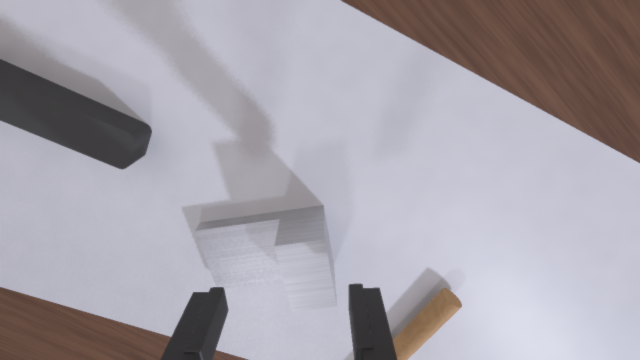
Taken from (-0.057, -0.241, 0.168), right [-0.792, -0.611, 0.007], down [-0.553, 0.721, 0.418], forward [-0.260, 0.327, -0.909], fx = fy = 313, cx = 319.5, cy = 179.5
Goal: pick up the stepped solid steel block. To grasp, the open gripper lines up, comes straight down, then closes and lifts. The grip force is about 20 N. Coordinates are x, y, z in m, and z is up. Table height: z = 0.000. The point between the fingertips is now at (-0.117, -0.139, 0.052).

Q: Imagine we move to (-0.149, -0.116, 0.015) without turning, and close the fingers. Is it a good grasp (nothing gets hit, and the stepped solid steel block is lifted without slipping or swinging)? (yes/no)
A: no

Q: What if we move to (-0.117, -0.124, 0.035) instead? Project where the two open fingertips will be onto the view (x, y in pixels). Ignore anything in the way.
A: (220, 292) and (327, 289)

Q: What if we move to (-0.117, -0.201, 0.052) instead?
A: (301, 213) and (442, 209)

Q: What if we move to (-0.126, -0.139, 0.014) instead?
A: (255, 257) and (353, 255)

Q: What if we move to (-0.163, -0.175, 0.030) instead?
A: (341, 267) and (449, 264)

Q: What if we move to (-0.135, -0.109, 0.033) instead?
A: (236, 317) and (336, 315)

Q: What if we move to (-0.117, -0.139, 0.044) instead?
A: (231, 285) and (346, 282)

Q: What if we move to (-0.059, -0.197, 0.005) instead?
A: (210, 114) and (325, 111)
